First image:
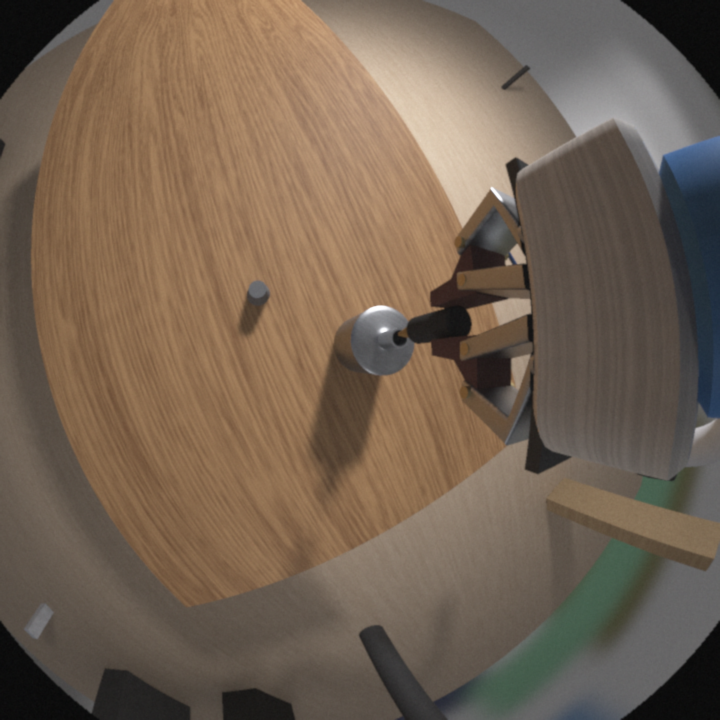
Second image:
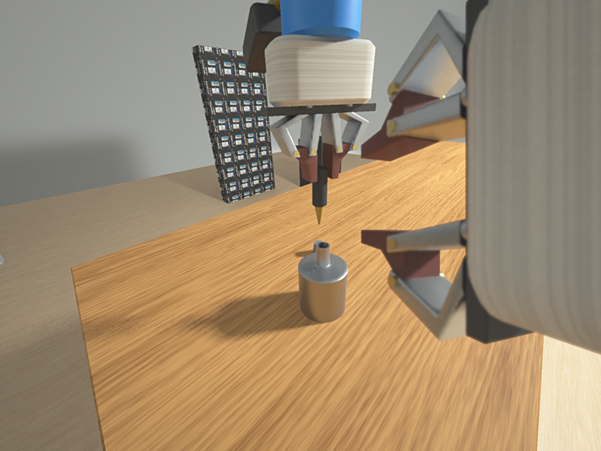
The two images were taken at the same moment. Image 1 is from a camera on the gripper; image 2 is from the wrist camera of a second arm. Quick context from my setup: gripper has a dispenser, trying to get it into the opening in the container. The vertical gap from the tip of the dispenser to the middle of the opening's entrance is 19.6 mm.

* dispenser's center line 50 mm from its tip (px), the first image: (449, 323)
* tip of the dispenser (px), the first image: (399, 334)
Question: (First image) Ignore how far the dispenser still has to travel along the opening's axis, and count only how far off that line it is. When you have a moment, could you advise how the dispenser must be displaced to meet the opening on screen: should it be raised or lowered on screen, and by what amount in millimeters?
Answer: Lowered, 2.6 mm
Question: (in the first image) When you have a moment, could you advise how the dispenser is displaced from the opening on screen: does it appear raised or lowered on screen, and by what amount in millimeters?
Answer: Raised, 2.6 mm
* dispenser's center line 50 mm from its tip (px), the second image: (319, 176)
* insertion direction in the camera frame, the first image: [-0.32, 0.00, 0.95]
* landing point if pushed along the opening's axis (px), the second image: (319, 240)
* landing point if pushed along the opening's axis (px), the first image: (386, 336)
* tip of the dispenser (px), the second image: (319, 224)
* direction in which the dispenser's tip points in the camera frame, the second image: [0.03, 0.89, 0.46]
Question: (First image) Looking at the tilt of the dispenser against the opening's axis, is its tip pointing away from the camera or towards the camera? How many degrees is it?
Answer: 0°
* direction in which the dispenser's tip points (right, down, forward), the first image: [-0.32, 0.01, 0.95]
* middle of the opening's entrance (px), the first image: (399, 338)
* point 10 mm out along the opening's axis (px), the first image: (406, 337)
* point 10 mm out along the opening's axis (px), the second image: (323, 236)
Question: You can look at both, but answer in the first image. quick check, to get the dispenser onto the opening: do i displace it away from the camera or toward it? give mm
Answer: away from the camera, 9.7 mm
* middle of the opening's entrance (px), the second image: (322, 245)
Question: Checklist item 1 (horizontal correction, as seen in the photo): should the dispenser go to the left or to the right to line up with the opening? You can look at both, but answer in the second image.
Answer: Right
